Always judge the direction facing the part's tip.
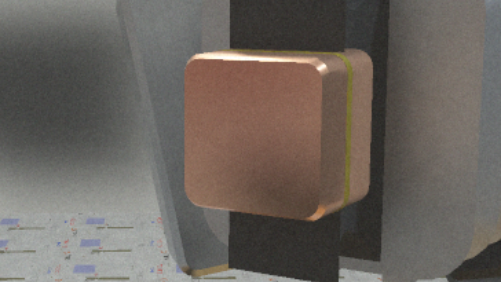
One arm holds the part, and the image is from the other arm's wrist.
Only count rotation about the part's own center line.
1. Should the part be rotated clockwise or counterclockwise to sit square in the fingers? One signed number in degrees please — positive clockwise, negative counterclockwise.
-14
